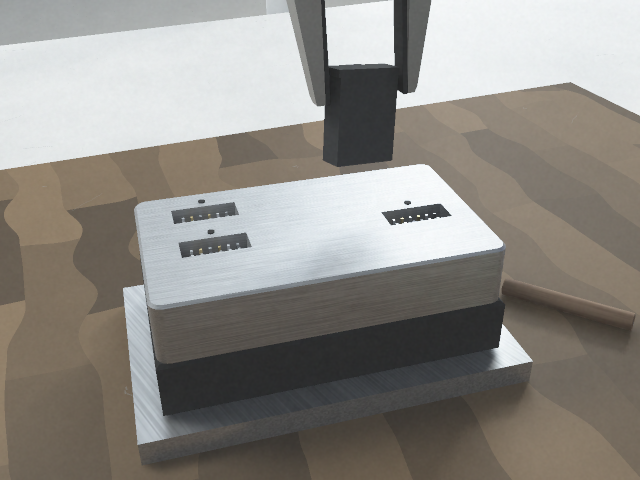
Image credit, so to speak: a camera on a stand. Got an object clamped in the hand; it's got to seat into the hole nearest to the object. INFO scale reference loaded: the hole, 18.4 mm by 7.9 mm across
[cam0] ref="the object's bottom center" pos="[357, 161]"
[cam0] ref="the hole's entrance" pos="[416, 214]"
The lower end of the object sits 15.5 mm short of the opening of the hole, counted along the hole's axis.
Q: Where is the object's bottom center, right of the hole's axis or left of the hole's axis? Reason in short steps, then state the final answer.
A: Bottom at [357, 161], hole at [416, 214]
Gap along the axis ≈ 15.5 mm
Pushed straight in, it lands at [356, 210]
Its miss has a component of 59.8 px left
Scale that way ≈ 3.52 px/mm
Offset = 59.8 / 3.52 = 17.0 mm
Answer: left
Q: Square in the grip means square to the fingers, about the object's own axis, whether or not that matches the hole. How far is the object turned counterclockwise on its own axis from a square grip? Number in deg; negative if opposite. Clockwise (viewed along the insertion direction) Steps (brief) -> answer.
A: Across its bottom, its midline runs from [329, 164] to [384, 157]
Square in the fingers, that would run from [326, 162] to [388, 159]
So it's rolled about 14° counterclockwise
Answer: +14
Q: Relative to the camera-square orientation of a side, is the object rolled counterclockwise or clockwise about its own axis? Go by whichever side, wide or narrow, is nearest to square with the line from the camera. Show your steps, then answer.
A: Across its bottom, its midline runs from [329, 164] to [384, 157]
Square to the camera, that would run from [325, 159] to [390, 162]
So it's rolled about 34° counterclockwise
Answer: counterclockwise
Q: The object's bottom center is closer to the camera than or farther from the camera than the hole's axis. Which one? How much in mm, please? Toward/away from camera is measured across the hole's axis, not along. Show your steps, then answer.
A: Bottom at [357, 161], hole at [416, 214]
Gap along the axis ≈ 15.5 mm
Pushed straight in, it lands at [356, 210]
Its miss has a component of 1.3 px farther from the camera
Scale that way ≈ 1.7 px/mm
Offset = 1.3 / 1.7 = 0.8 mm
Answer: farther, 0.8 mm
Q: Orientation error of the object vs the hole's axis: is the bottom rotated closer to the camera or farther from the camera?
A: closer
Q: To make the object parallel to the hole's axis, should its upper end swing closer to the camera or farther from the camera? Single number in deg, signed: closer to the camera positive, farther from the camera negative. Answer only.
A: +11
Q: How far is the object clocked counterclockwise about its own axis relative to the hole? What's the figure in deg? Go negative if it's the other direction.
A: +14
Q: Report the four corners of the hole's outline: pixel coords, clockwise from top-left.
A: [381, 212], [440, 203], [452, 215], [390, 225]
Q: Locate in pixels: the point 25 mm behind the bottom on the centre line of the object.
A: [362, 68]
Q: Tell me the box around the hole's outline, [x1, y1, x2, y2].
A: [381, 203, 452, 225]
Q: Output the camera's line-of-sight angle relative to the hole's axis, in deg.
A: 61°
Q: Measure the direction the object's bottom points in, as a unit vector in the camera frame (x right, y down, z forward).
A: [-0.04, 0.94, 0.35]
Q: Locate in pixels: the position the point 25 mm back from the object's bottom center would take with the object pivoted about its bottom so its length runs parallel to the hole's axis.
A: [359, 72]
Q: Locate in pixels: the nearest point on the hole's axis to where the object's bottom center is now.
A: [419, 164]
